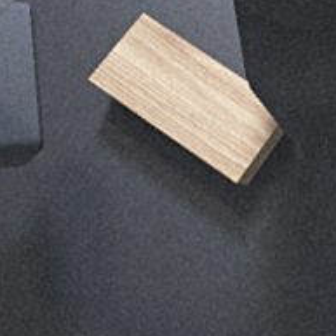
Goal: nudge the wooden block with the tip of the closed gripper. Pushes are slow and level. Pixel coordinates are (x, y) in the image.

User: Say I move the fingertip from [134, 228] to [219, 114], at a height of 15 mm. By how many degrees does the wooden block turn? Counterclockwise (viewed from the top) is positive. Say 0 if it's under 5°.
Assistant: 34
